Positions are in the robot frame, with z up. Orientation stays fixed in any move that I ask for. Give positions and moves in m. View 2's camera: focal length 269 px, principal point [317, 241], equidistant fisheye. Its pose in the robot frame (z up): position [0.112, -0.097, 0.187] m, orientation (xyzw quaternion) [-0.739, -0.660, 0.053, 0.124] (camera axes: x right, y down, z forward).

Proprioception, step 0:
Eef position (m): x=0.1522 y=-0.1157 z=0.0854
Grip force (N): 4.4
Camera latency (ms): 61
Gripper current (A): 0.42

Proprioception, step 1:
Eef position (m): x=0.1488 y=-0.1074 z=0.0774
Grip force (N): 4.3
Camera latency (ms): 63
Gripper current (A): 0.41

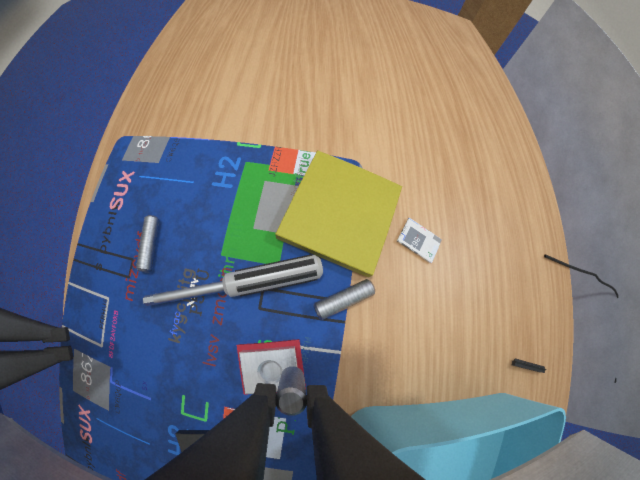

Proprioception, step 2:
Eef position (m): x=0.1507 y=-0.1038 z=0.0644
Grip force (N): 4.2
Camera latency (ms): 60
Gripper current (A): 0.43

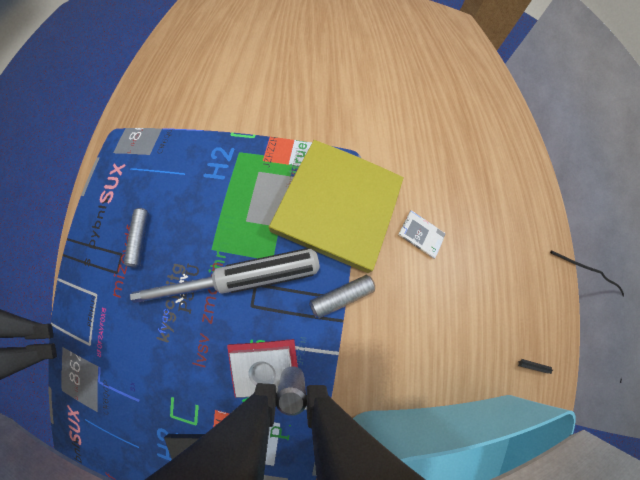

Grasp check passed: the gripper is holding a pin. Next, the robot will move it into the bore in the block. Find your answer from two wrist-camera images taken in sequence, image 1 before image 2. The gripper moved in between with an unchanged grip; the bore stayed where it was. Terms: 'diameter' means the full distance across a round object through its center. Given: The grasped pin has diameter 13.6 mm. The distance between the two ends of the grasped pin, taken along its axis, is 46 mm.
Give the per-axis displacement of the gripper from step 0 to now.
x=-0.0015 y=0.0119 z=-0.0210
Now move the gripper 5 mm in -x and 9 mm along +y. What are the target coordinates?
x=0.1457 y=-0.0948 z=0.0644
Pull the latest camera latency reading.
60 ms
